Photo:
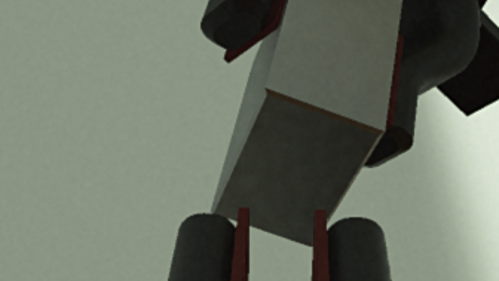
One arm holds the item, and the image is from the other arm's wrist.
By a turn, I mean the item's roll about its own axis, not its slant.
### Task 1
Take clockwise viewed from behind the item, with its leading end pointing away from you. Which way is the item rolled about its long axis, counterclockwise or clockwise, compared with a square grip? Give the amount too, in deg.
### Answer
Clockwise, 26°
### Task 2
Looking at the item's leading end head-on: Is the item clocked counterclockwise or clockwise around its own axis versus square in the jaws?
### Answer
Counterclockwise
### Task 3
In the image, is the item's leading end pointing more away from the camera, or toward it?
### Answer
Toward
